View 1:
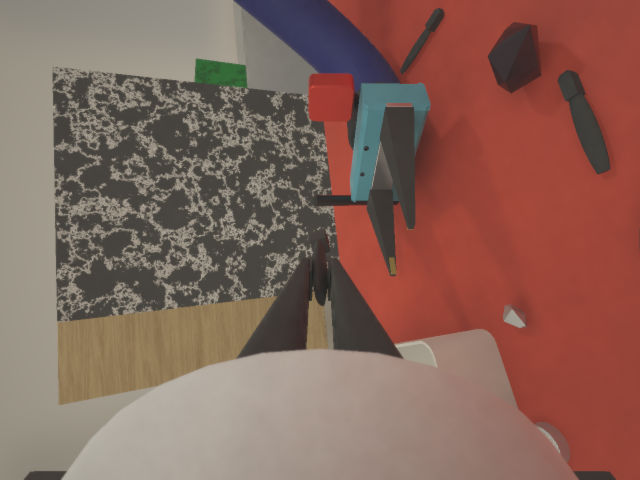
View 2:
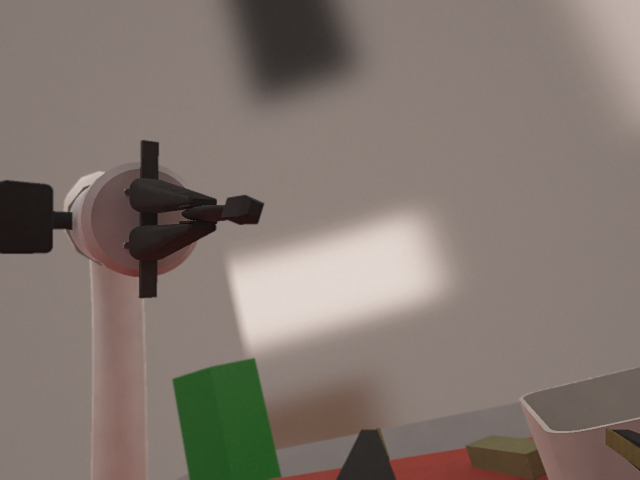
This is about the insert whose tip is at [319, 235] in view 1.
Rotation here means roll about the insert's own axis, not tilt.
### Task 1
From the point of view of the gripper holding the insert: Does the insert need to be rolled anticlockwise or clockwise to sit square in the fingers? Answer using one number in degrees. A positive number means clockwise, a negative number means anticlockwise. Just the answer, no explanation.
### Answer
18
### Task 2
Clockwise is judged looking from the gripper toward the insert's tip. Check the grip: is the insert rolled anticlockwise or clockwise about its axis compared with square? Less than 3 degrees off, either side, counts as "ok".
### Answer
Anticlockwise
